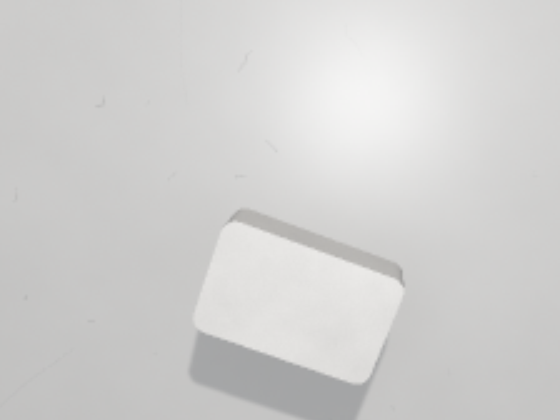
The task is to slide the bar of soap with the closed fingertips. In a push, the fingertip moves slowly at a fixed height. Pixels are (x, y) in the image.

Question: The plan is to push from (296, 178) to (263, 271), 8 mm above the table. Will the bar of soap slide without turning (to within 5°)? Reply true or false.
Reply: false
